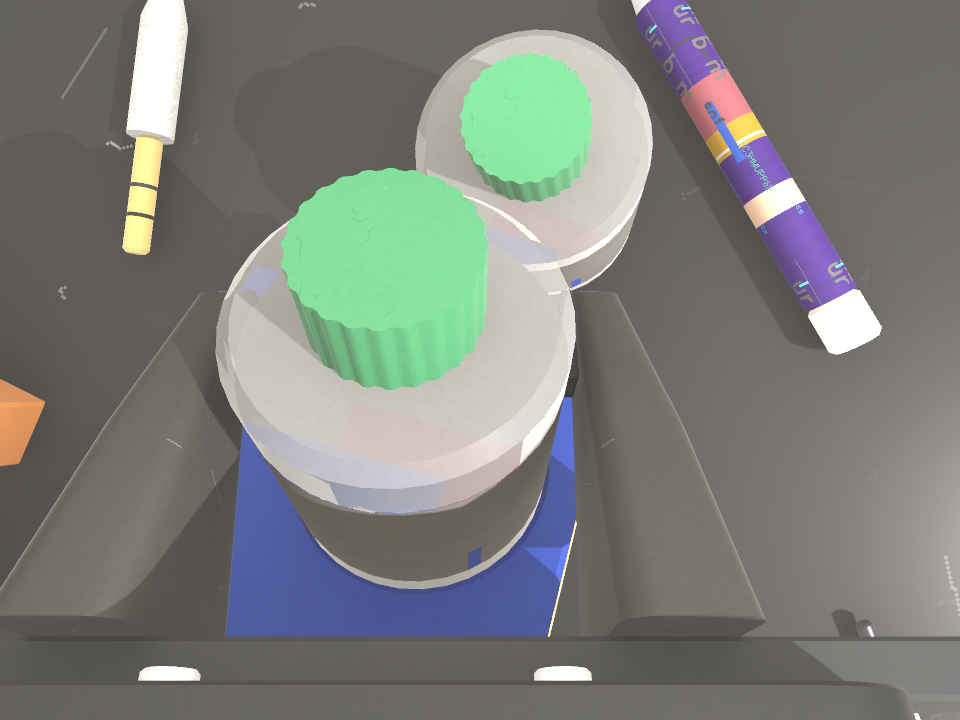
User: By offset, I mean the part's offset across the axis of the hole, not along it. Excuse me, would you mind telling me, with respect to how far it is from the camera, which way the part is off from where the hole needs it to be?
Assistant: Too near the camera
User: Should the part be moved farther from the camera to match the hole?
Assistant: Yes
